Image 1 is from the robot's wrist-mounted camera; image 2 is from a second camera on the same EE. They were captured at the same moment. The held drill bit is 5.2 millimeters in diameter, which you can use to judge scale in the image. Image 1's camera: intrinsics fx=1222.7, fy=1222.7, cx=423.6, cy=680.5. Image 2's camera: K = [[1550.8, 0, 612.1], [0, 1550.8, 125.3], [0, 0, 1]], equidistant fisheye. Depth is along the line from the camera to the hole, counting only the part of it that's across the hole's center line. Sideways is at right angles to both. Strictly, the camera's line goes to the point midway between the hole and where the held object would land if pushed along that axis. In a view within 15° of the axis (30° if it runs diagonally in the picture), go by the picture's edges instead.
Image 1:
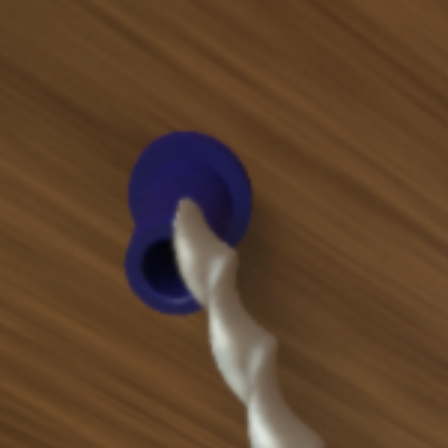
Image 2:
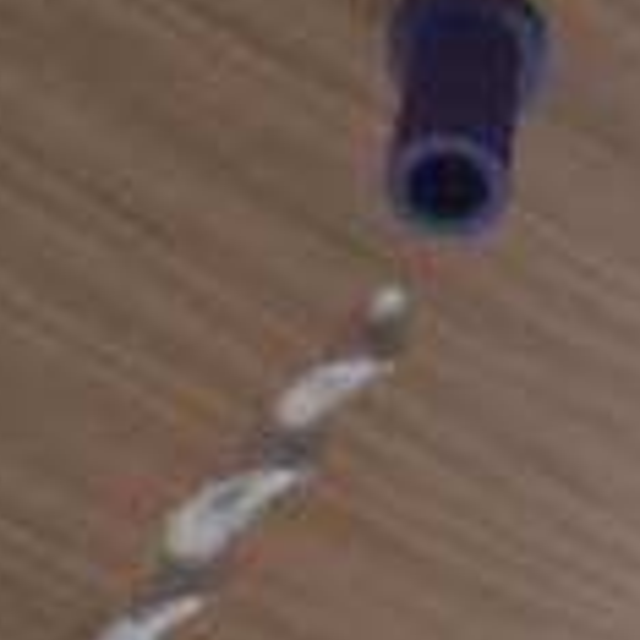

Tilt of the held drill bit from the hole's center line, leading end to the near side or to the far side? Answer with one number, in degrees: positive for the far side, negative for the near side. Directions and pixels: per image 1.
-3
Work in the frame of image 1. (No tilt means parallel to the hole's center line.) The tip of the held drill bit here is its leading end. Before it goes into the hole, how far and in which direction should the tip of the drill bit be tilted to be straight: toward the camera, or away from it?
3° away from the camera
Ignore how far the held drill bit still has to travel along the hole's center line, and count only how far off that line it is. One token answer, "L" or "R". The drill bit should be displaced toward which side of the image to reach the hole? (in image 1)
L
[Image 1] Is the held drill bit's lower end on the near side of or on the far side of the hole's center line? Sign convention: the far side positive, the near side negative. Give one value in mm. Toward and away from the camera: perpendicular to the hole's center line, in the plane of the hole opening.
-7.6
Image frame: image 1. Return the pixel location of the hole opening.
[172, 270]
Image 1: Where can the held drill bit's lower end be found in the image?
[192, 224]
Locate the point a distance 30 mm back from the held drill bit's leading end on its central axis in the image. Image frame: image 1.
[281, 431]
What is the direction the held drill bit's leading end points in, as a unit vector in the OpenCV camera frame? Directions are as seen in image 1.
[-0.33, -0.74, 0.58]
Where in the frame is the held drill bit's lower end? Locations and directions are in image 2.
[395, 315]
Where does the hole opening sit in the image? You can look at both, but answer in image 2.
[446, 188]
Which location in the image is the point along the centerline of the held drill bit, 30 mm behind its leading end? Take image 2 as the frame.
[186, 566]
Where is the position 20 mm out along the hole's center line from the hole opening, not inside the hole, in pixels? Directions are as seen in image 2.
[418, 378]
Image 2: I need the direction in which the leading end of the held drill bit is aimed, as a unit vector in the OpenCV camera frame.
[0.28, -0.38, 0.88]
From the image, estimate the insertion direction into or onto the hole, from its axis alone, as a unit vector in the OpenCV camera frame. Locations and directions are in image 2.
[0.00, -0.55, 0.83]
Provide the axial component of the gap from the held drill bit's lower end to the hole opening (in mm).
6.1 mm
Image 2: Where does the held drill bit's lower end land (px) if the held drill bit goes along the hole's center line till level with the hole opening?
[404, 262]
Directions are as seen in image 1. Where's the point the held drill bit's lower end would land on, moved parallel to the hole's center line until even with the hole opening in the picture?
[198, 199]
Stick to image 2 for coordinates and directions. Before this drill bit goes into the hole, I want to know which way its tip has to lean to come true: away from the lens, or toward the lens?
Toward the lens
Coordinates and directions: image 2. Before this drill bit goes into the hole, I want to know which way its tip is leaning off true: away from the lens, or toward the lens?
Away from the lens
